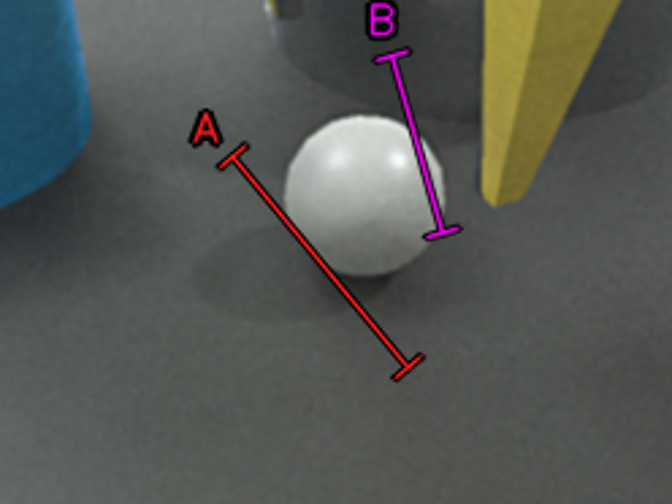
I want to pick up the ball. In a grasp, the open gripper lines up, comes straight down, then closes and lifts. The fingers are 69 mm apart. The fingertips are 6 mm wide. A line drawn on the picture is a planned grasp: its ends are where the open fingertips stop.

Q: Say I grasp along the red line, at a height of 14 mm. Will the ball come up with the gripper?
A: No
